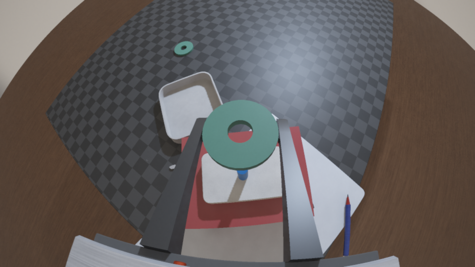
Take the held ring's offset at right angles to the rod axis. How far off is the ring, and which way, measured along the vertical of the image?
5.1 mm toward the top
